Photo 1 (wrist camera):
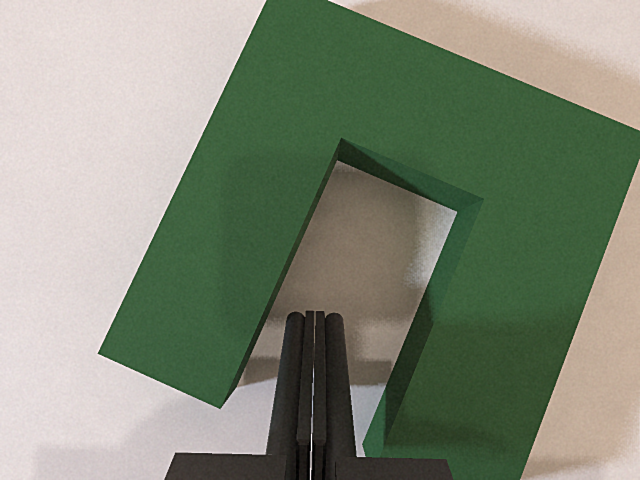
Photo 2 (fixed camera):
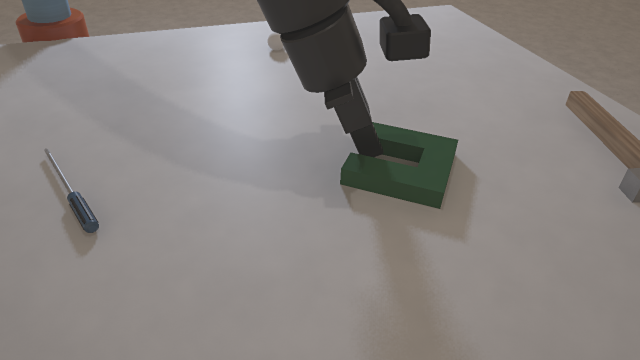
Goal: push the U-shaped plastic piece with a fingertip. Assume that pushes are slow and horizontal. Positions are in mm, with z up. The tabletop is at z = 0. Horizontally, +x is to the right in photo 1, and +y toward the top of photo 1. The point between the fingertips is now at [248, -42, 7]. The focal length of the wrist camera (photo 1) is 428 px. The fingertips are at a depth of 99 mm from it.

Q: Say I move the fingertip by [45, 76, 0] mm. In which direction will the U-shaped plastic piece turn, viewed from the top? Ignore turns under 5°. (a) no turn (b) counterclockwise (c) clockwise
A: a
